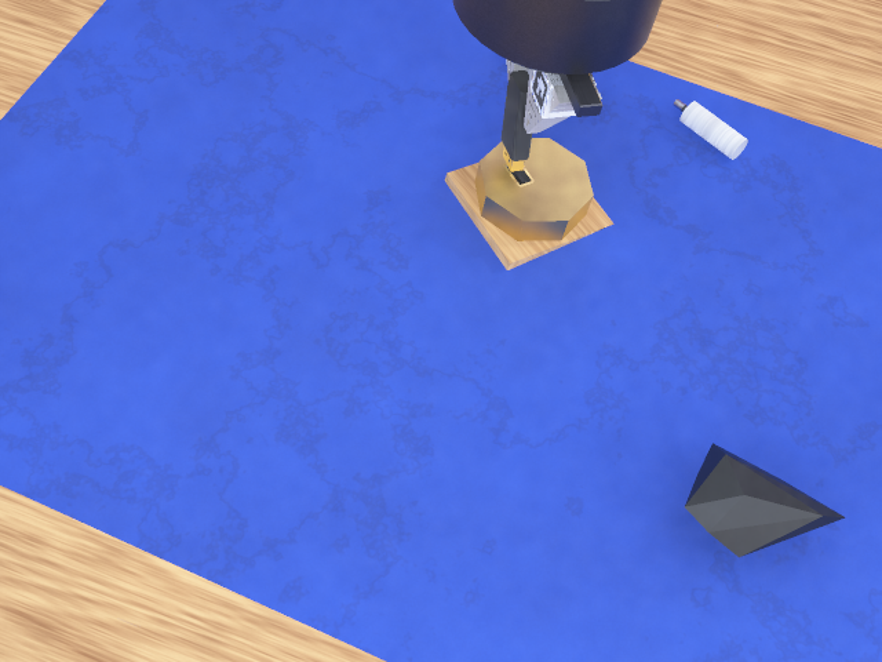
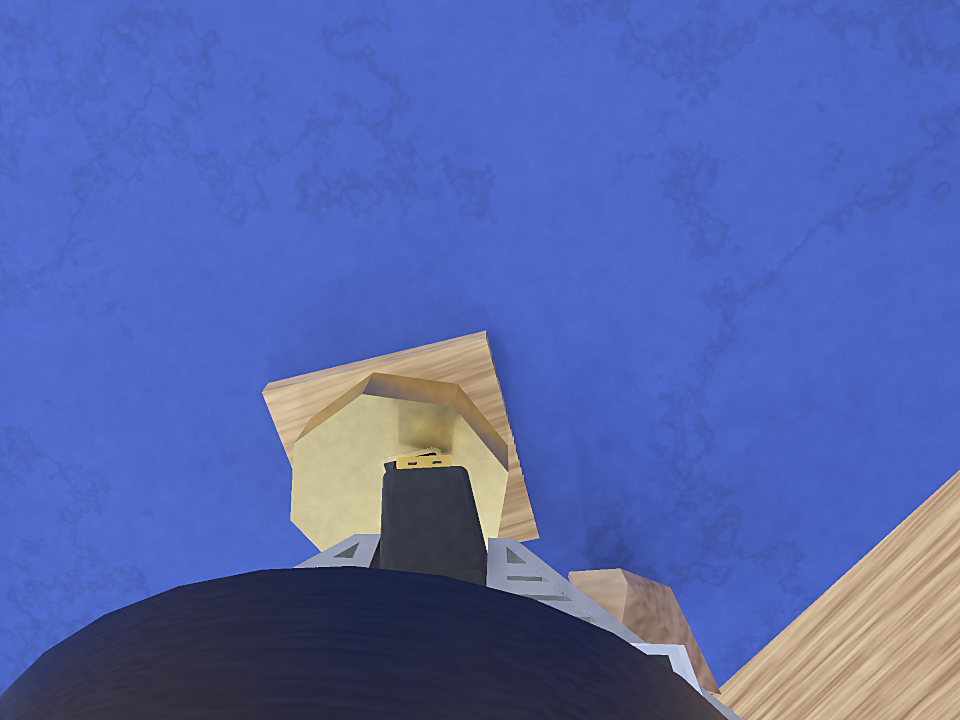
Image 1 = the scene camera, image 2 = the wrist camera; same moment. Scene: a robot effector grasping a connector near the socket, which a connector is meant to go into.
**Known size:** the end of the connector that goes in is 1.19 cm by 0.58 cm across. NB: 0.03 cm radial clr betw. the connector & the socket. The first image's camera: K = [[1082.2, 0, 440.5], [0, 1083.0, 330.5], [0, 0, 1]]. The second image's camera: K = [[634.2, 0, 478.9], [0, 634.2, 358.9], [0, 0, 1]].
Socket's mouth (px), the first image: [518, 173]
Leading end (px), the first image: [512, 162]
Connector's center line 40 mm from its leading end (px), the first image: [522, 87]
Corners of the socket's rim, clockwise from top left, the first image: [505, 165], [517, 161], [531, 180], [520, 185]
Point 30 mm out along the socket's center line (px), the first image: [532, 125]
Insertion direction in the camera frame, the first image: [-0.14, 0.55, 0.82]
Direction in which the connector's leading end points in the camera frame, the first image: [-0.06, 0.67, 0.74]
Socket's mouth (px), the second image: [413, 469]
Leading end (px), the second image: [424, 467]
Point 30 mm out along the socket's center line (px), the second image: [392, 550]
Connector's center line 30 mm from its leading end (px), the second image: [431, 544]
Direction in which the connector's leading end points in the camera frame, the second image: [-0.13, -0.29, 0.95]
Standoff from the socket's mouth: 3.9 mm
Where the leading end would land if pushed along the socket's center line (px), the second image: [426, 459]
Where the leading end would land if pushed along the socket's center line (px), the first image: [511, 168]
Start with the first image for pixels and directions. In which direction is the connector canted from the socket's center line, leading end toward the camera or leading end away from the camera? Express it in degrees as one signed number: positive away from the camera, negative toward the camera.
-6.7
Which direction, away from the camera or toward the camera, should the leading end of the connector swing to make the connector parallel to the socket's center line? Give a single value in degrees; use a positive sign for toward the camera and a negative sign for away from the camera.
-6.7
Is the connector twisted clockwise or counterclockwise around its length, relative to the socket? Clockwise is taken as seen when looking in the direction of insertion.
Clockwise
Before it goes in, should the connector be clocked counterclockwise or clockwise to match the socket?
counterclockwise
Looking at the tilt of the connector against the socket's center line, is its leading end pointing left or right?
Right
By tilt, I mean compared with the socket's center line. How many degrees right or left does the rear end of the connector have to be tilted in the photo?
6.3° right.
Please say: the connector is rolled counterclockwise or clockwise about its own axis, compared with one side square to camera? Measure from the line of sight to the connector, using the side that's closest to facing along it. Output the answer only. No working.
Counterclockwise
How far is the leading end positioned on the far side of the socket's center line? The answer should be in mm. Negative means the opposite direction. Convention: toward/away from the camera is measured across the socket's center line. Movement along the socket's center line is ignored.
1.4
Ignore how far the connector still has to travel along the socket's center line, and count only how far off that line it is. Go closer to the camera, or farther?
Closer.
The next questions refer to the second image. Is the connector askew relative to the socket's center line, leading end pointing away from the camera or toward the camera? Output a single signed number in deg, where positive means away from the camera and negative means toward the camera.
4.4
